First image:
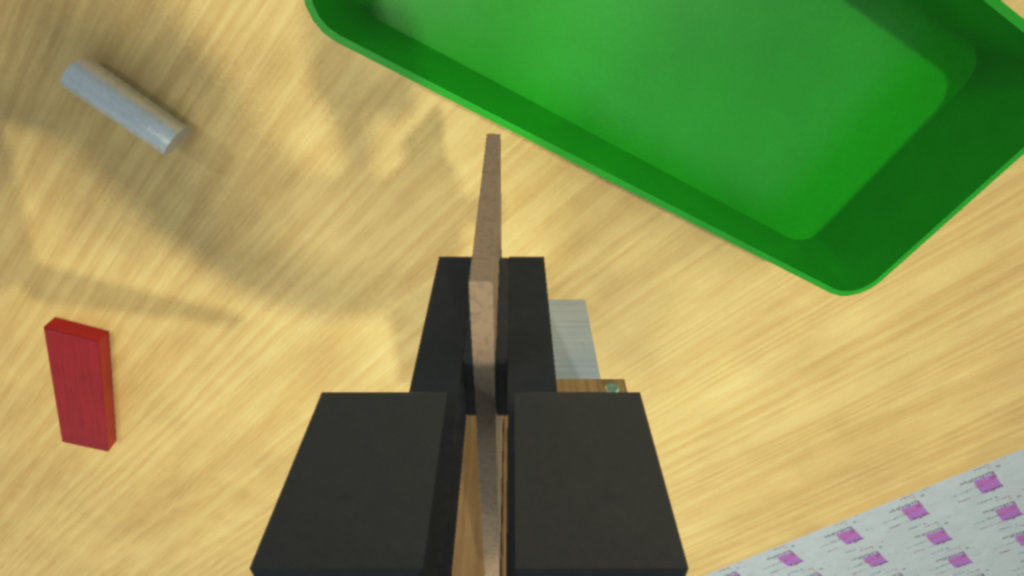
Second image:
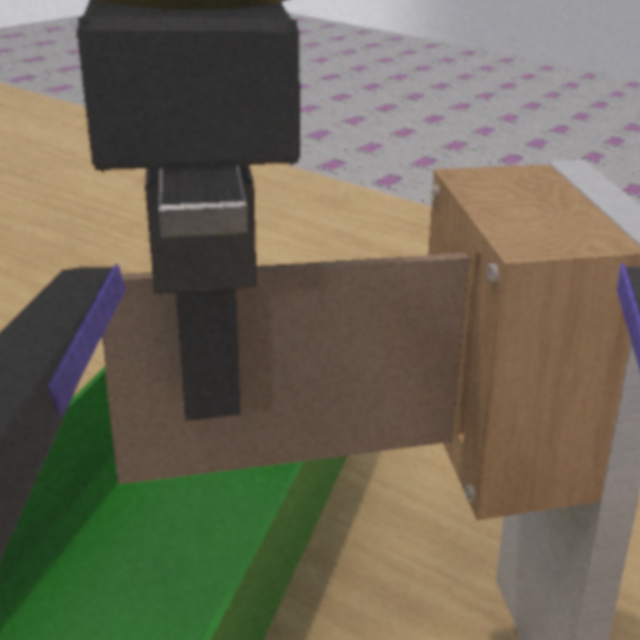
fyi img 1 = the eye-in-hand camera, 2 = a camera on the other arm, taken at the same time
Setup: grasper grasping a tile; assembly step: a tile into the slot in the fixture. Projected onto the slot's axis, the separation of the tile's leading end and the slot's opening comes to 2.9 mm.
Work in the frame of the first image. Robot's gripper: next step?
It's lined up and straight, so slide it straight in.
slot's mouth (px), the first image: [496, 490]
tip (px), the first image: [495, 483]
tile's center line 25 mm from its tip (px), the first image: [494, 426]
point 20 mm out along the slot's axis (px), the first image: [494, 445]
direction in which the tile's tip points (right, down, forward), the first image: [0.00, 0.81, 0.58]
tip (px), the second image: [458, 352]
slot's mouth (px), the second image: [468, 350]
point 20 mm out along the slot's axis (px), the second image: [398, 357]
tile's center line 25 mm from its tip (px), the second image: [370, 360]
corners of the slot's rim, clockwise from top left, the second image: [475, 250], [480, 256], [462, 442], [458, 434]
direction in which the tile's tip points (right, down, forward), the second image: [0.96, -0.05, 0.28]
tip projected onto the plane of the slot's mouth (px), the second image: [468, 351]
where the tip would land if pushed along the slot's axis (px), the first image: [496, 489]
